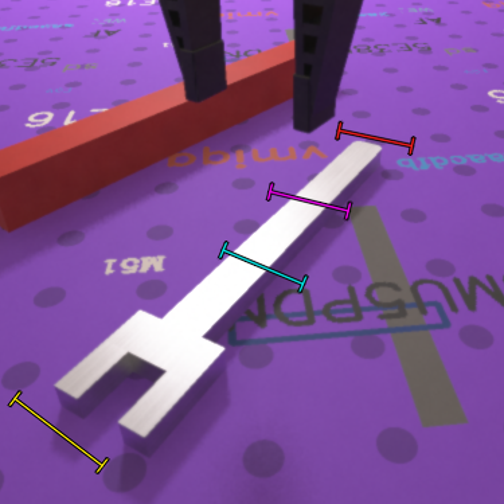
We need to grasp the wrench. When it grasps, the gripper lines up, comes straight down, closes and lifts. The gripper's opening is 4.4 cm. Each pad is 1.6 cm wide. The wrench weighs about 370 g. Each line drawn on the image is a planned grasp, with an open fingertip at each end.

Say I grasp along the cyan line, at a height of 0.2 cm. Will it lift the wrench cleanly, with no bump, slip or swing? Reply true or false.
true
